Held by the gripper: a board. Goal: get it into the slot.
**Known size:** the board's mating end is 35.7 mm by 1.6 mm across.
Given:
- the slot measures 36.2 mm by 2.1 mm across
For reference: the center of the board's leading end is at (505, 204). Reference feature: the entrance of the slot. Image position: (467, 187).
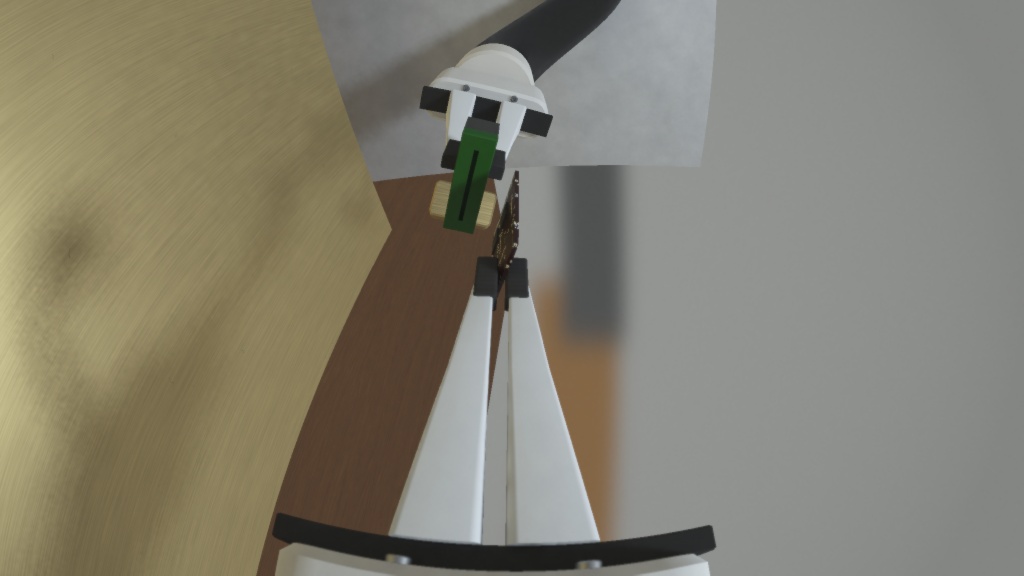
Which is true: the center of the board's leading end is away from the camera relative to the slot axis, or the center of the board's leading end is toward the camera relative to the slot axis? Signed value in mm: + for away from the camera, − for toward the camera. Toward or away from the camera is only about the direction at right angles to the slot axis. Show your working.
Leading end at (505, 204), slot at (467, 187)
Gap along the axis ≈ 5.5 mm
Pushed straight in, it lands at (505, 198)
Its miss has a component of 6.3 px away from the camera
Scale that way ≈ 1.97 px/mm
Offset = 6.3 / 1.97 = 3.2 mm
=> 3.2
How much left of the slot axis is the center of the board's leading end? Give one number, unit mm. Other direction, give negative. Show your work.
Leading end at (505, 204), slot at (467, 187)
Gap along the axis ≈ 5.5 mm
Pushed straight in, it lands at (505, 198)
Its miss has a component of 39.2 px right
Scale that way ≈ 2.27 px/mm
Offset = 39.2 / 2.27 = 17.3 mm
=> -17.3
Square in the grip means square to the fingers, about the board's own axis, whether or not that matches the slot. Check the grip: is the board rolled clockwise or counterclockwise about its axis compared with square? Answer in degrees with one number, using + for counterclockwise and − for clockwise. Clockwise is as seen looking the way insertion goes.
-13
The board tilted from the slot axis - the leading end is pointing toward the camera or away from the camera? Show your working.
If it were straight, the board would be seen about 31° from end-on
It's seen about 36° from end-on
Its tail end leans 36 - 31 = 5° away from the camera, so its leading end points toward the camera
=> Toward
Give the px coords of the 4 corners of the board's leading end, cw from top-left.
(515, 170), (519, 170), (497, 235), (493, 234)
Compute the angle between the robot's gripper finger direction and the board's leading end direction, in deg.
7 deg
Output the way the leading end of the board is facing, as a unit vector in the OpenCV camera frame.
[0.02, -0.75, 0.66]
